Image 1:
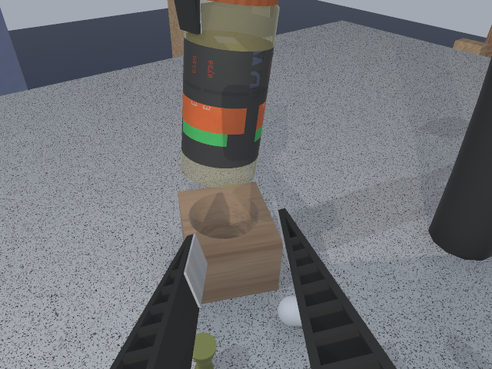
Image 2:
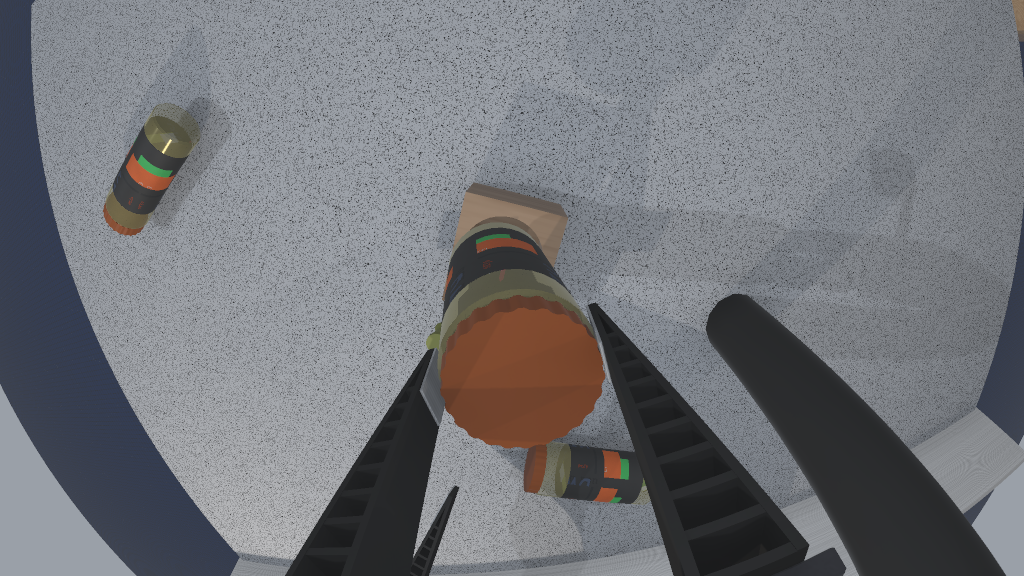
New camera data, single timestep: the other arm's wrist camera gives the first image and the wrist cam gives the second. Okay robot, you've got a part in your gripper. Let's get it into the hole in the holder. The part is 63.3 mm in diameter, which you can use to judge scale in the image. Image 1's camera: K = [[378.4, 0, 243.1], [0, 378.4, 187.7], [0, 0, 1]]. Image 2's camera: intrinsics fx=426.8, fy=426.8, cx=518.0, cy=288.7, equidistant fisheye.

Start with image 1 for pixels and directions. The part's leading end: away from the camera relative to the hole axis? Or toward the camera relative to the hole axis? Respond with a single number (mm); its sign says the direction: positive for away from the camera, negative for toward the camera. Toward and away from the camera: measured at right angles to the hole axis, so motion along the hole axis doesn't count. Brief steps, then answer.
Image 1: leading end at (218, 169), hole at (224, 214)
Image 2: leading end at (496, 268), hole at (501, 257)
Let g be the gap along the axis, d the offset away from image 1's camera, and s the offset to the right in image 1
s ≈ -4.1 mm
In image 1 it looks 37.6 mm out along the axis: 0.76 g + 0.65 d + 0.01 s = 37.6
In image 2 it looks 7.8 mm out along the axis: 0.29 g - 0.91 d + 0.28 s = 7.8
Solving: g = 45.5 mm, d = 4.7 mm
Answer: 4.7
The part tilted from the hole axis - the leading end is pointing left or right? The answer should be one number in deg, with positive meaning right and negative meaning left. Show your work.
Leading end at (218, 169)
50 mm back along its center line: (223, 114)
If it were straight, that would be at (217, 116)
The difference has a component of 6.1 px right
At about 1.29 px/mm, that's 6.1 / 1.29 = 4.7 mm
Its back end leans asin(4.7 / 50) = 5° that way, so its leading end points left
Answer: -5
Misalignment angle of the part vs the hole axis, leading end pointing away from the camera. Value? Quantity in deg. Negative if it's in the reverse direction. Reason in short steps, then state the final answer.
Leading end at (218, 169)
50 mm back along its center line: (223, 114)
If it were straight, that would be at (217, 116)
The difference has a component of 1.9 px away from the camera
At about 0.57 px/mm, that's 1.9 / 0.57 = 3.3 mm
Its back end leans asin(3.3 / 50) = 4° that way, so its leading end points toward the camera
Answer: -4
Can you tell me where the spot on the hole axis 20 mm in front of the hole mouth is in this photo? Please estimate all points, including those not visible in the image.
(223, 196)
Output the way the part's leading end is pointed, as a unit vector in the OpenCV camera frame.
[-0.11, 0.84, 0.53]
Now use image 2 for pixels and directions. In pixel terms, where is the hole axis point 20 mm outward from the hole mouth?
(500, 264)
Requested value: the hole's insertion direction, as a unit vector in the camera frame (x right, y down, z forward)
[0.00, -0.36, 0.93]
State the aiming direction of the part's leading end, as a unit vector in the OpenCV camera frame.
[-0.12, -0.33, 0.93]
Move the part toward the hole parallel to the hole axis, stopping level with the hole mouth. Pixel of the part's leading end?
(499, 249)
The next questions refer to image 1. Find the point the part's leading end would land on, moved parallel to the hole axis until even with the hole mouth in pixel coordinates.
(219, 210)
